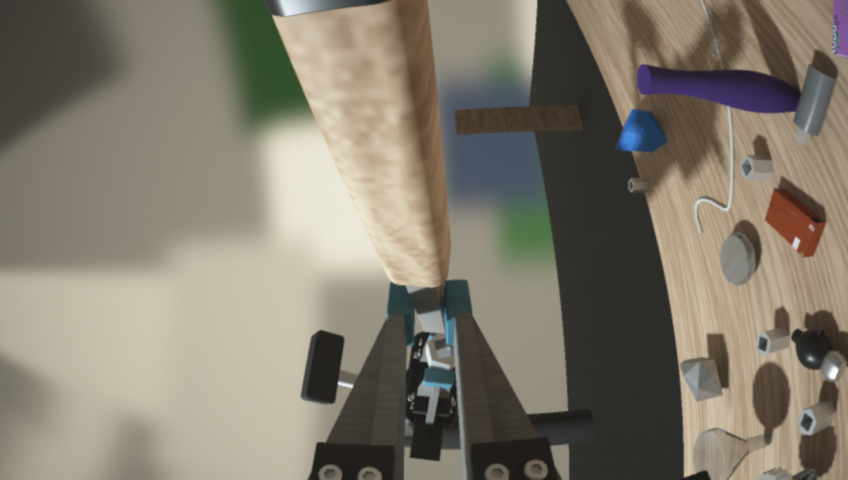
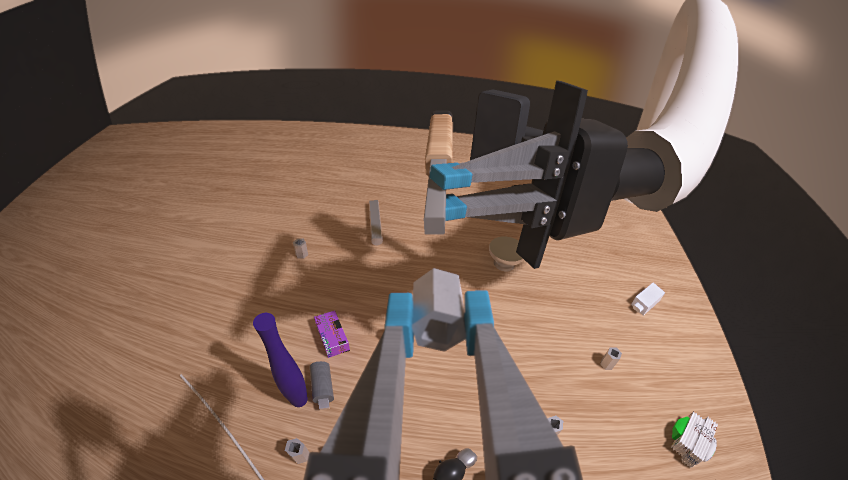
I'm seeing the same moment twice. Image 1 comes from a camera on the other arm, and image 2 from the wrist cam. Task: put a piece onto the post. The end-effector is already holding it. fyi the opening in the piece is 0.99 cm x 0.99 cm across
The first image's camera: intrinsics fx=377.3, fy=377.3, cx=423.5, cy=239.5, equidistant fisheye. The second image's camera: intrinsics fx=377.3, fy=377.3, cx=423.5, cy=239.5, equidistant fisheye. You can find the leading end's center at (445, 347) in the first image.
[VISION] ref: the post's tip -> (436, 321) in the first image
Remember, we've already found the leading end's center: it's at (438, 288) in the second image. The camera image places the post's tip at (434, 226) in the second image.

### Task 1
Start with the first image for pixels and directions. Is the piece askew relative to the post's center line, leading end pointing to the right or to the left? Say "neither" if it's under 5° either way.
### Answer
right

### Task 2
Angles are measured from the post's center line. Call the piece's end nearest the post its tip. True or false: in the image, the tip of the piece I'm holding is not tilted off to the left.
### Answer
True

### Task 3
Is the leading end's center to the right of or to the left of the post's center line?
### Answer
right

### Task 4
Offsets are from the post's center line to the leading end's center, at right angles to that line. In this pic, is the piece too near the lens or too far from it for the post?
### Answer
Too near

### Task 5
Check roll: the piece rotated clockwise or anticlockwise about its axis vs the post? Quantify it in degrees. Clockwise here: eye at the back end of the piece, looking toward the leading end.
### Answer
clockwise, 21°

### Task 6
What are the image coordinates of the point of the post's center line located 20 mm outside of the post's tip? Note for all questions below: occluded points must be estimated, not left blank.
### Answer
(439, 333)

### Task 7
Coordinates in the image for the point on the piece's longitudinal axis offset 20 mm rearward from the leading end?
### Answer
(442, 356)

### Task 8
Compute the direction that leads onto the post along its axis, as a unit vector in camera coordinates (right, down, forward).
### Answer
[-0.10, -0.47, -0.88]

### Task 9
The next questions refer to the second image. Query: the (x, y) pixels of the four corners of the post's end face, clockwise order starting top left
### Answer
(423, 217), (444, 217), (444, 234), (424, 234)

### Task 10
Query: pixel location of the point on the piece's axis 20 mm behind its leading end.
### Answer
(439, 324)

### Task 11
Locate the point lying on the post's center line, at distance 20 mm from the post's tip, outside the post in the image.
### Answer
(432, 253)

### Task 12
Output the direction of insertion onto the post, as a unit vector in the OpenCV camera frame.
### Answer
[0.06, -0.60, 0.80]

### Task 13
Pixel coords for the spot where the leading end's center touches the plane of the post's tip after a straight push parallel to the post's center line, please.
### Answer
(441, 230)

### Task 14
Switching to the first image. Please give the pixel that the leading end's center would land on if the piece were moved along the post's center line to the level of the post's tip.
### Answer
(441, 329)
